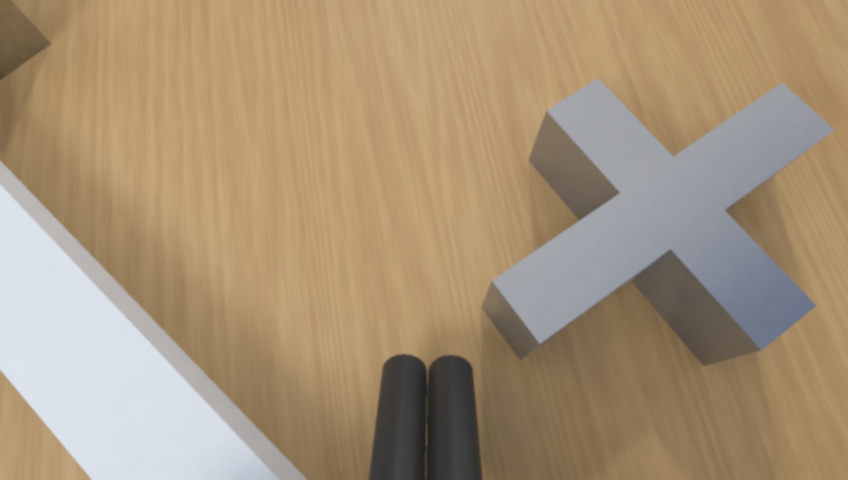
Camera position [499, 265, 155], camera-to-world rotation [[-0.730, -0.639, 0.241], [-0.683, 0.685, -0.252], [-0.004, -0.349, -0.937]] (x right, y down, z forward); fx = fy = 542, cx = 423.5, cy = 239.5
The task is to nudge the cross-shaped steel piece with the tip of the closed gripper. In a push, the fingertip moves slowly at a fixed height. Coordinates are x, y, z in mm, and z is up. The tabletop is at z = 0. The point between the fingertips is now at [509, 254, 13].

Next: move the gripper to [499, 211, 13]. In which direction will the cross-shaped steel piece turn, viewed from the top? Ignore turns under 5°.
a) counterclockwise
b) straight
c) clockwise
b

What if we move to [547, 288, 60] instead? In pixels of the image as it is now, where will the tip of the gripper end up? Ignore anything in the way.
[136, 338]

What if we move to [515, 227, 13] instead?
[478, 287]

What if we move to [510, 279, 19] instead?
[352, 450]
